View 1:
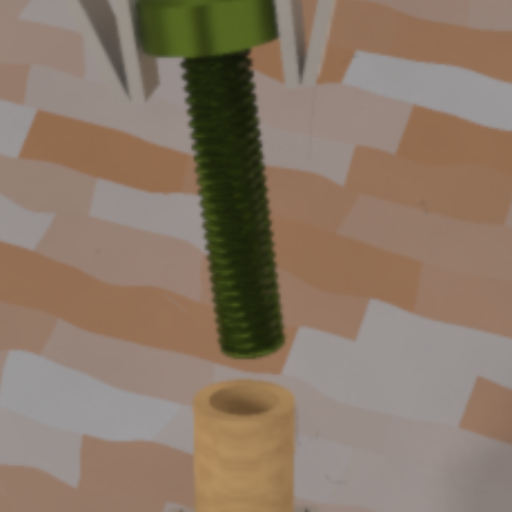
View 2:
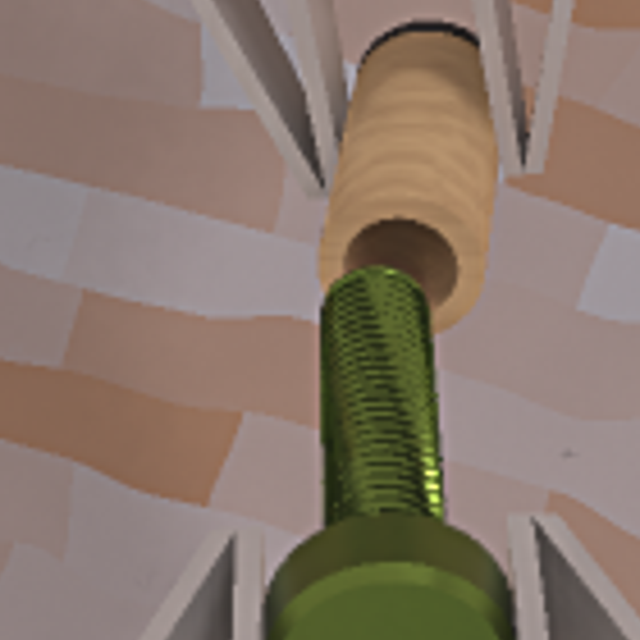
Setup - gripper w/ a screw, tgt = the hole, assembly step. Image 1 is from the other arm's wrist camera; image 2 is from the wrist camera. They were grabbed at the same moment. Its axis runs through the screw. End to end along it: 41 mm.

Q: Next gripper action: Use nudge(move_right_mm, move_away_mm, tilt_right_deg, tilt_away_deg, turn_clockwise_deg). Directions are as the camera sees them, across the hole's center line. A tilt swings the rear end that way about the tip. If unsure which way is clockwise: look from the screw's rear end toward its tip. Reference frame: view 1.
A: nudge(-1.0, 1.0, 7, 0, 0)
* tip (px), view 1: [252, 346]
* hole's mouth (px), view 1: [244, 400]
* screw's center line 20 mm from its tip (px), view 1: [231, 181]
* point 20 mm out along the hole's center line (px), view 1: [244, 240]
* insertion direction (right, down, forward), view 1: [0.01, 0.88, 0.47]
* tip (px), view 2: [374, 311]
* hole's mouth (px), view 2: [400, 268]
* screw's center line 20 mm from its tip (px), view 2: [382, 471]
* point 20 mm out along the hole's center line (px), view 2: [374, 422]
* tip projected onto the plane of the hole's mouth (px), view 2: [384, 258]
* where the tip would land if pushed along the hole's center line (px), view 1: [252, 403]

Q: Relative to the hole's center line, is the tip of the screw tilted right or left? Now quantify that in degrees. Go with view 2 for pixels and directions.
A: 6.6° left

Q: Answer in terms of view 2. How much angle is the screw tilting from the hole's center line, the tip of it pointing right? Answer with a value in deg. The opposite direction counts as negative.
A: -6.6

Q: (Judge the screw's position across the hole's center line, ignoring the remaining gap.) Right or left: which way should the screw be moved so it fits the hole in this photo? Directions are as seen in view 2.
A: right
